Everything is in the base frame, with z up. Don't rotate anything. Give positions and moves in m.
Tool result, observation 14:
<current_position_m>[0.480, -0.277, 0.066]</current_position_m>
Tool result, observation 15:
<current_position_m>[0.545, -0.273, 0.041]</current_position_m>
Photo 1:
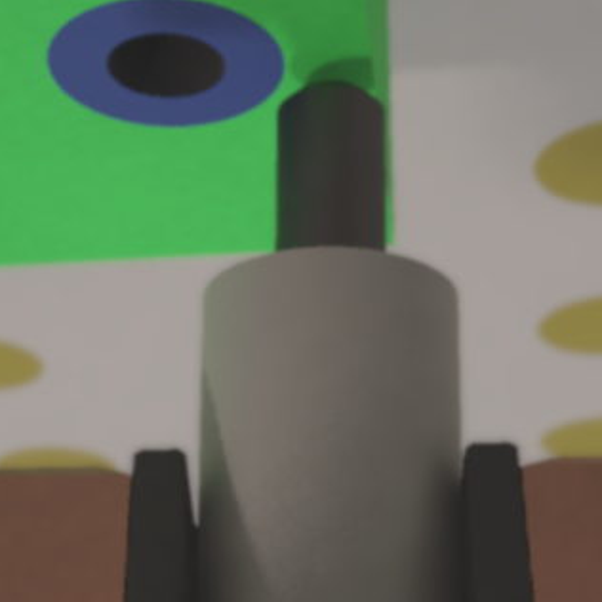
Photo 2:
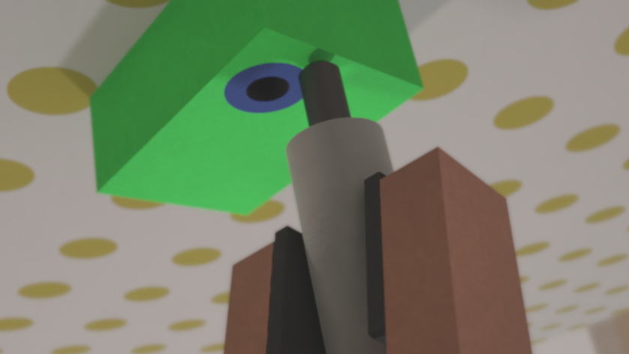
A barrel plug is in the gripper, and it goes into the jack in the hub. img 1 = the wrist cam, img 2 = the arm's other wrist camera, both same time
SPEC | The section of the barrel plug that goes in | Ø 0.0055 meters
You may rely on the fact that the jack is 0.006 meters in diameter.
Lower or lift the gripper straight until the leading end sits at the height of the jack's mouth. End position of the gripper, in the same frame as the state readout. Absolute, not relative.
[0.545, -0.273, 0.040]

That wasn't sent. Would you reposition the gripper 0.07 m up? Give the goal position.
[0.545, -0.273, 0.111]

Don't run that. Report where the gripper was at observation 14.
[0.480, -0.277, 0.066]
